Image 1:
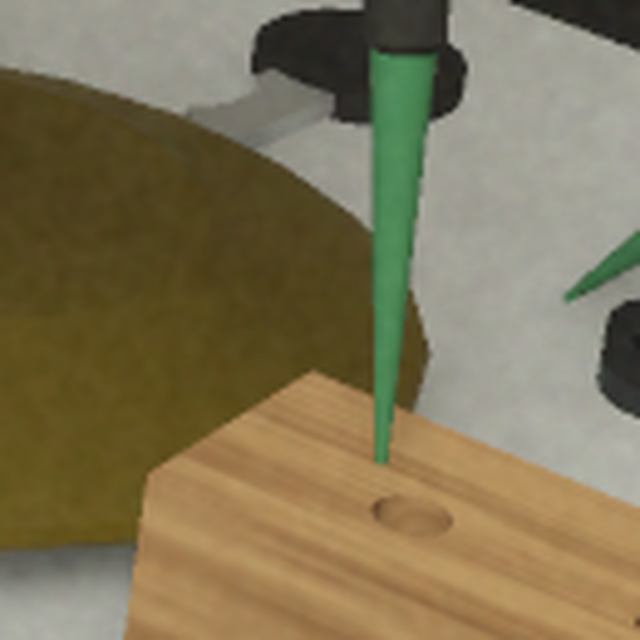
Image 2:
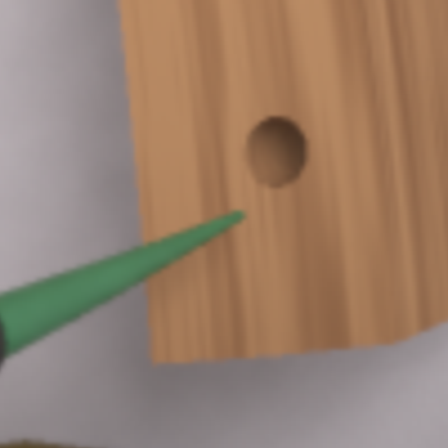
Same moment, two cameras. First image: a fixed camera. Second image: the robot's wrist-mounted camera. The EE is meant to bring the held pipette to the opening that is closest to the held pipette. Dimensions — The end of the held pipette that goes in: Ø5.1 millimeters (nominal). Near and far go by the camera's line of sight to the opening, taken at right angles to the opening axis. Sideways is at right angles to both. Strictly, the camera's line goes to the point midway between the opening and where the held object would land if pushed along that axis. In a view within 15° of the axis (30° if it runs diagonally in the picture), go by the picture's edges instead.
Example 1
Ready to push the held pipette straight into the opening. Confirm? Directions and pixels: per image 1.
No. Tilt the held pipette's rear end 6° right and 10° to the near side, pivoting on its tip. Move the held pipette 3.0 mm right and 5.2 mm to the near side. Then slide it straight in.
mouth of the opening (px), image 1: (412, 515)
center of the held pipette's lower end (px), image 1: (381, 462)
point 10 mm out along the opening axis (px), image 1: (432, 399)
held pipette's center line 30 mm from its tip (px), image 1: (401, 83)
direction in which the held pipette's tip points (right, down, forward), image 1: [-0.04, 0.98, 0.18]
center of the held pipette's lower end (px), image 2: (240, 215)
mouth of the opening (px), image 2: (275, 152)
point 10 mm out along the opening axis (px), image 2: (217, 160)
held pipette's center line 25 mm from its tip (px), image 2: (51, 303)
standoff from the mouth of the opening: 1.3 mm
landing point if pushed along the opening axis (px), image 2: (247, 213)
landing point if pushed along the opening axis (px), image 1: (378, 476)
